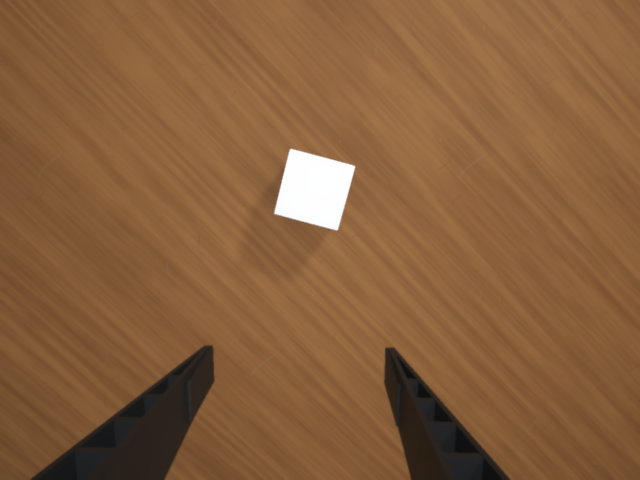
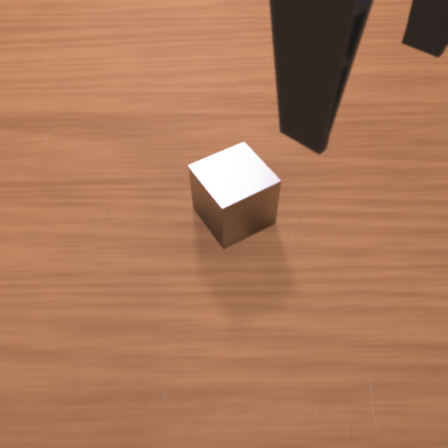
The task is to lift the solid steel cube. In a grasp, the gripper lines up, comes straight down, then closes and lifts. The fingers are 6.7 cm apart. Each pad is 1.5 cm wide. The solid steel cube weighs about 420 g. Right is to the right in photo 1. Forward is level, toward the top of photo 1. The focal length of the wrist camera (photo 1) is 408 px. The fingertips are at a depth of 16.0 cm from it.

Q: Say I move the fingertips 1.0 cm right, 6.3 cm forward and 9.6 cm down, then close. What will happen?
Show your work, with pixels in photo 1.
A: Open fingertips: [269, 193] and [380, 193]
Their height above the table: 2.7 cm
Way in: clear.
The fingers overlap it by 1.0 cm from their tips.
Width at the pads: 4.0 cm
Once gripped, the pads press on it about 10° from head-on.
Weight: about 420 g
Center of mass: [315, 189], 0.2 cm horizontally from the middle of where it's gripped
The pads can hold that.
Answer: It's held firmly, and lifts cleanly.

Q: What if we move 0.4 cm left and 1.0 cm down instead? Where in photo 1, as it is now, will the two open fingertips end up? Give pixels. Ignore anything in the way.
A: [211, 352] and [372, 354]

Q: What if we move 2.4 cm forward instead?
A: [211, 303] and [386, 305]
